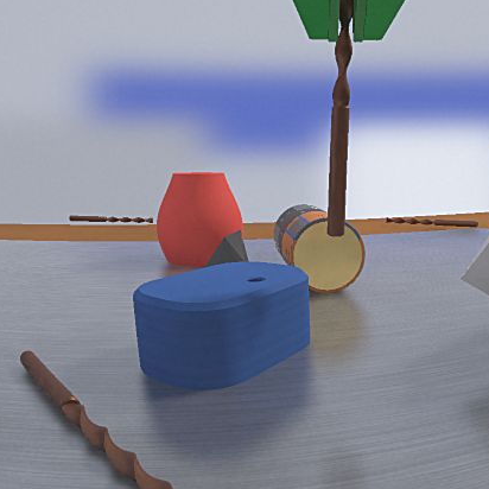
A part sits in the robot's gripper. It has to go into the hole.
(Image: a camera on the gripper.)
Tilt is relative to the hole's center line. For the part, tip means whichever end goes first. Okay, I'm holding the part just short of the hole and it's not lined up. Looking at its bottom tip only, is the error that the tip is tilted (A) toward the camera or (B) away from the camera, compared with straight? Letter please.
B

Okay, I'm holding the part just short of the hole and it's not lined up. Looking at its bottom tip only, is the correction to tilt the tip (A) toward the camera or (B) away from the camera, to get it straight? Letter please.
A

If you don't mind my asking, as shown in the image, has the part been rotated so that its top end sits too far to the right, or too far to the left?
Its top end sits 2° too far to the right.

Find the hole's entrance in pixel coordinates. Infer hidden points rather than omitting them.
(254, 279)

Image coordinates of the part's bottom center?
(335, 235)

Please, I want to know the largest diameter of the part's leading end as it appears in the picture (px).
17 px

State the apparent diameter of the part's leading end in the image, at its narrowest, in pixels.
4 px

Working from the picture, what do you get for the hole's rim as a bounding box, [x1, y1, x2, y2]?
[245, 277, 263, 281]

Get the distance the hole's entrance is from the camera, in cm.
12.6 cm

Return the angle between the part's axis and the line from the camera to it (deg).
76°

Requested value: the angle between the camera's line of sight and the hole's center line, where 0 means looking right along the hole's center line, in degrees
77°

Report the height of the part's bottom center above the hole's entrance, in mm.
10.5 mm

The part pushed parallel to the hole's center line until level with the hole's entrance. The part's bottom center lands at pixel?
(336, 280)

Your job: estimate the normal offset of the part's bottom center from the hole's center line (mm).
18.9 mm
